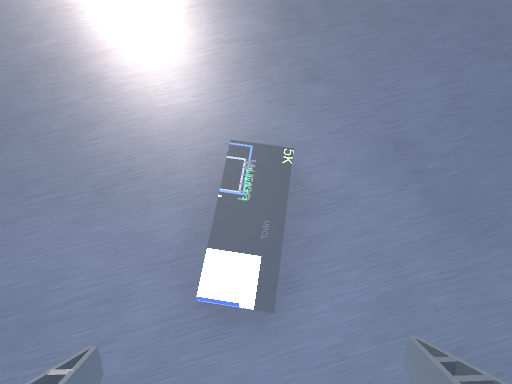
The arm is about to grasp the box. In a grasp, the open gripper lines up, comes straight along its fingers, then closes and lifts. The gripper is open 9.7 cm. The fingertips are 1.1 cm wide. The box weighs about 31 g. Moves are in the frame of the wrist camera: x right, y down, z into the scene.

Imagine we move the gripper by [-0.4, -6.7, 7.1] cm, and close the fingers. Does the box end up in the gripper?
No

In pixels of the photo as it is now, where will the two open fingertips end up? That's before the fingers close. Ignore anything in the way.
[161, 167] and [335, 163]

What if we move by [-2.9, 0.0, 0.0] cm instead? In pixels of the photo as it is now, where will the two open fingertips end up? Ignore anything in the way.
[8, 360] and [314, 350]

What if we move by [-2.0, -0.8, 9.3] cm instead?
[145, 263] and [299, 259]

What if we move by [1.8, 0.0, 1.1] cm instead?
[167, 342] and [439, 333]

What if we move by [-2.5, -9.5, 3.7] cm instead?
[86, 96] and [307, 92]
